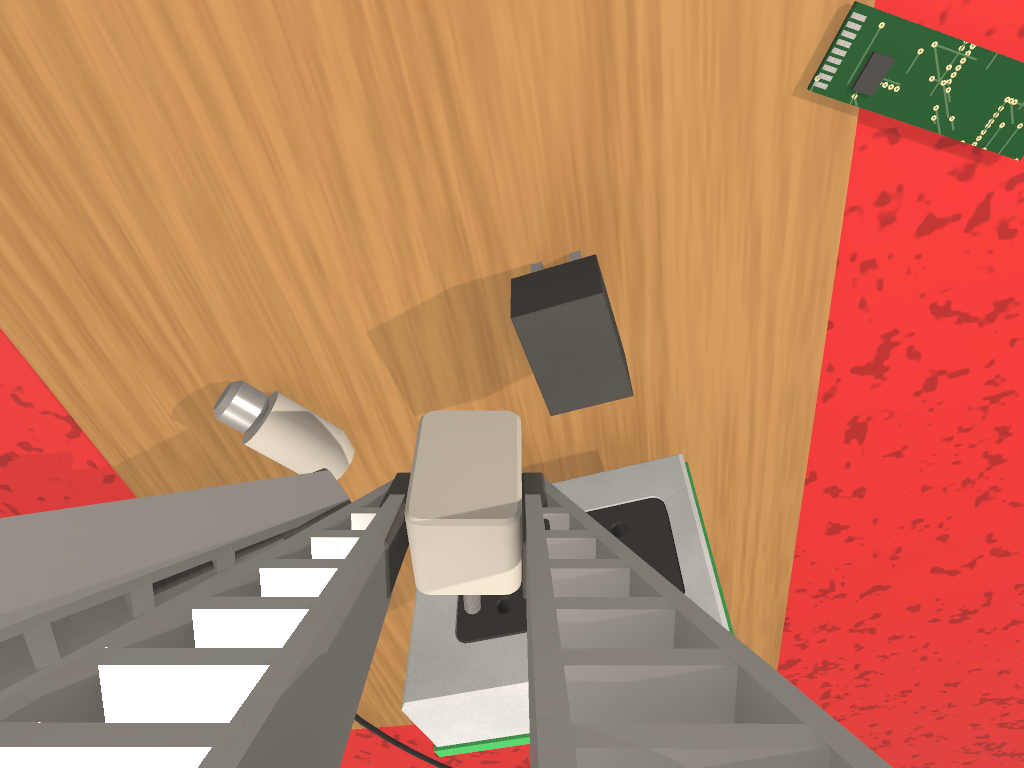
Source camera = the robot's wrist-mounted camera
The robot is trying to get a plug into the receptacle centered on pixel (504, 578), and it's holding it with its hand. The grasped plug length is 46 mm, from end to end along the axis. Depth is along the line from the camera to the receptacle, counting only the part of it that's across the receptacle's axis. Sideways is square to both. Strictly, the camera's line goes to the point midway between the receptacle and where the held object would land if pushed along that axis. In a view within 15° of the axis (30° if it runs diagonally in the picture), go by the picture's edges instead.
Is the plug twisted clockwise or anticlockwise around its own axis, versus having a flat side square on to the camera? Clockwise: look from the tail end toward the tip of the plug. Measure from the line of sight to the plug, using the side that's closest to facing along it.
clockwise
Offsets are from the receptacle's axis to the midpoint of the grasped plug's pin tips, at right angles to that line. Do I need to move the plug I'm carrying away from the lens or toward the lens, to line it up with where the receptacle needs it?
I need to move it away from the lens.
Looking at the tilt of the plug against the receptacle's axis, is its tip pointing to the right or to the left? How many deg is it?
left, 17.2 deg
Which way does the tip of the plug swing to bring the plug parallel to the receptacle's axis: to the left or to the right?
right
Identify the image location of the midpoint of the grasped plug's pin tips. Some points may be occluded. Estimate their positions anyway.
(474, 577)
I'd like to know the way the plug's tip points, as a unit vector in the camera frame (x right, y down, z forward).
[0.00, 0.78, 0.63]
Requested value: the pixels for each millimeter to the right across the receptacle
3.2
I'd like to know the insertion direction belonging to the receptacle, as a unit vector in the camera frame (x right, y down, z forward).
[0.33, 0.72, 0.61]
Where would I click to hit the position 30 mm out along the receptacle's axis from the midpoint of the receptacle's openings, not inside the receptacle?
(470, 521)
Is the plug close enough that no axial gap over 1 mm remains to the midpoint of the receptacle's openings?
no
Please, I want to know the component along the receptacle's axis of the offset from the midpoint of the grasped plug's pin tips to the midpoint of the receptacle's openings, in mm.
25.8 mm
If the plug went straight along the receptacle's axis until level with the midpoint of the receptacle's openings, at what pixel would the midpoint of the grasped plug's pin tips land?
(505, 625)
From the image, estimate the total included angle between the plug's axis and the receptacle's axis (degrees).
18.9 deg
